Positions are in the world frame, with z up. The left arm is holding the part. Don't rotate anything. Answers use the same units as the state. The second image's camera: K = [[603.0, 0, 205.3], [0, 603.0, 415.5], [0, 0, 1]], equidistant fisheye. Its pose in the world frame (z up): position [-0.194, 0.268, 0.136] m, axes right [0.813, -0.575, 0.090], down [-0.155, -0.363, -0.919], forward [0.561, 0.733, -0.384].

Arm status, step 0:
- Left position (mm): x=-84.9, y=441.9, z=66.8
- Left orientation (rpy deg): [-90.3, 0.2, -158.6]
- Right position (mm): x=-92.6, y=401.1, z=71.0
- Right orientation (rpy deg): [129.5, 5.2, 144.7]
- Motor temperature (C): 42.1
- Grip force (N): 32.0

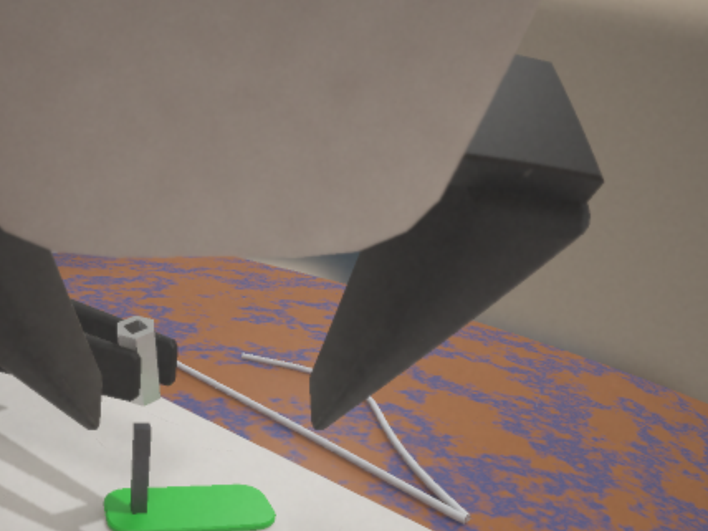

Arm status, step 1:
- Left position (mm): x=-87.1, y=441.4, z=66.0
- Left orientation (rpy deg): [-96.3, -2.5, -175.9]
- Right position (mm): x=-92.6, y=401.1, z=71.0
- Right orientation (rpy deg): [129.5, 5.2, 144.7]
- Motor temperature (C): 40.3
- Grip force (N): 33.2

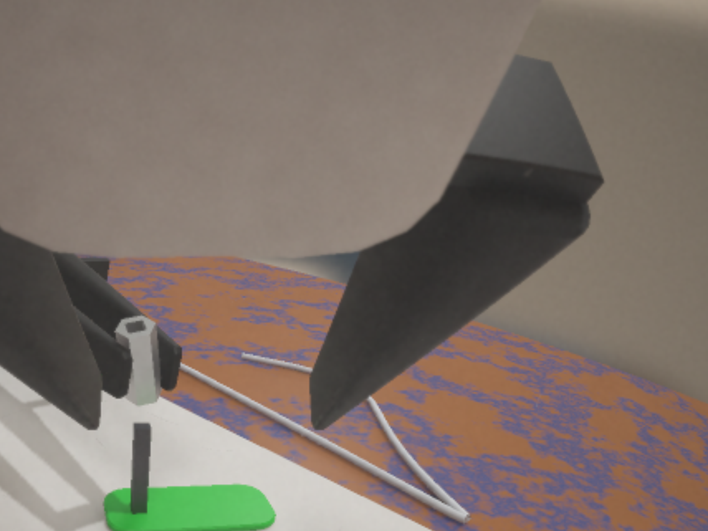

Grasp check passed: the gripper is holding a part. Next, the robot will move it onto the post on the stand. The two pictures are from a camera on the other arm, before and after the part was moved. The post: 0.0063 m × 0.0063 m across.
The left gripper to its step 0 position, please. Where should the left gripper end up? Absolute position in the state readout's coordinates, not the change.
x=-84.9, y=441.9, z=66.8
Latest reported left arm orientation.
[-96.3, -2.5, -175.9]
